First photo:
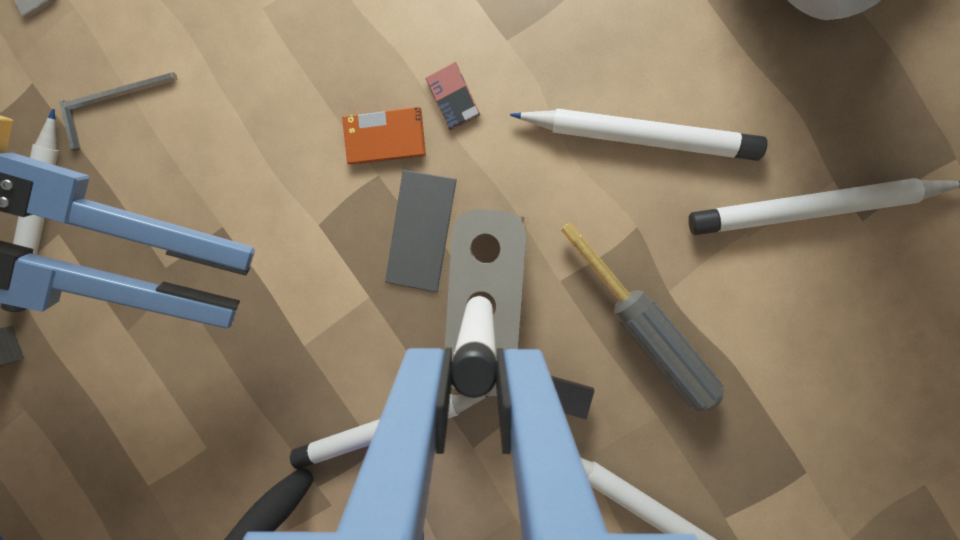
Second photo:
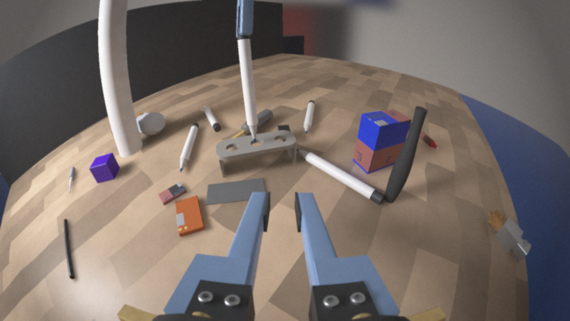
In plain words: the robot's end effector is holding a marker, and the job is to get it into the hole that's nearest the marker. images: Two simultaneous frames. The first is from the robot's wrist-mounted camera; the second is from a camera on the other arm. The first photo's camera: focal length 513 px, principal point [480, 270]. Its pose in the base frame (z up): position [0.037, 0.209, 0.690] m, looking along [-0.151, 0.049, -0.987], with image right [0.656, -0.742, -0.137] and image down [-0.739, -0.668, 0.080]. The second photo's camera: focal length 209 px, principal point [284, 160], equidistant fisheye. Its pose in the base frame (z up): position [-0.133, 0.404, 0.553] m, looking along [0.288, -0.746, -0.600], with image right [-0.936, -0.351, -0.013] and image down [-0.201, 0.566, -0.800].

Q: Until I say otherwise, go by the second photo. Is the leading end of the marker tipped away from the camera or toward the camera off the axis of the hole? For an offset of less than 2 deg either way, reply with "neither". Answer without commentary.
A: Toward
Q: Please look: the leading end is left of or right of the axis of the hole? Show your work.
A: Leading end at [255, 142], hole at [256, 142]
Gap along the axis ≈ 0.7 mm
Pushed straight in, it lands at [255, 143]
Its miss has a component of 1.7 px left
Scale that way ≈ 0.79 px/mm
Offset = 1.7 / 0.79 = 2.2 mm
Final answer: Left
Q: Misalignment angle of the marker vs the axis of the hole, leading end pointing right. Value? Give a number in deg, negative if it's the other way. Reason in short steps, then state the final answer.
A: Leading end at [255, 142]
50 mm back along its center line: [250, 104]
If it were straight, that would be at [251, 105]
The difference has a component of 1.0 px left
At about 0.87 px/mm, that's 1.0 / 0.87 = 1.1 mm
Its rear end leans asin(1.1 / 50) = 1° that way, so its leading end points right
Final answer: 1
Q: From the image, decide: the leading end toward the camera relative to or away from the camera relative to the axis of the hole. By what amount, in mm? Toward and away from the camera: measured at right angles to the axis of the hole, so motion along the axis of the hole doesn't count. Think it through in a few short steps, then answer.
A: Leading end at [255, 142], hole at [256, 142]
Gap along the axis ≈ 0.7 mm
Pushed straight in, it lands at [255, 143]
Its miss has a component of 0.5 px toward the camera
Scale that way ≈ 0.42 px/mm
Offset = 0.5 / 0.42 = 1.2 mm
Final answer: Toward, 1.2 mm
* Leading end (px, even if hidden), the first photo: [479, 302]
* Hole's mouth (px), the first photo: [481, 306]
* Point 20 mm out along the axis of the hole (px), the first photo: [475, 312]
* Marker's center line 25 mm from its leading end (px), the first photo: [479, 309]
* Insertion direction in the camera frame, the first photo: [0.14, -0.08, 0.99]
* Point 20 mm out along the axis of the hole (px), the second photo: [255, 128]
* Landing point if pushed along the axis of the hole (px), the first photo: [480, 301]
